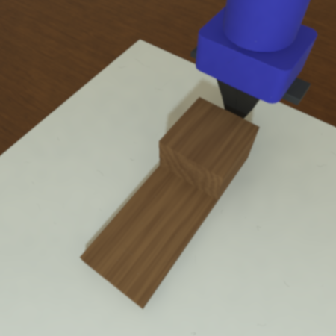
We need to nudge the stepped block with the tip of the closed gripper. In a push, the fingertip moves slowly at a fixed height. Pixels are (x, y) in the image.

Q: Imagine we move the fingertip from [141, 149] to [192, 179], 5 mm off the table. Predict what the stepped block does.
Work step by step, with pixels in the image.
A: In the image, it goes mostly right.
The center of mass is at [192, 171]. Projected to the push's height, it's at [191, 179].
The push's line passes through the center of mass.
Pushing right, through the center of mass, slides it with almost no turn.
Answer: It slides along with almost no turn.
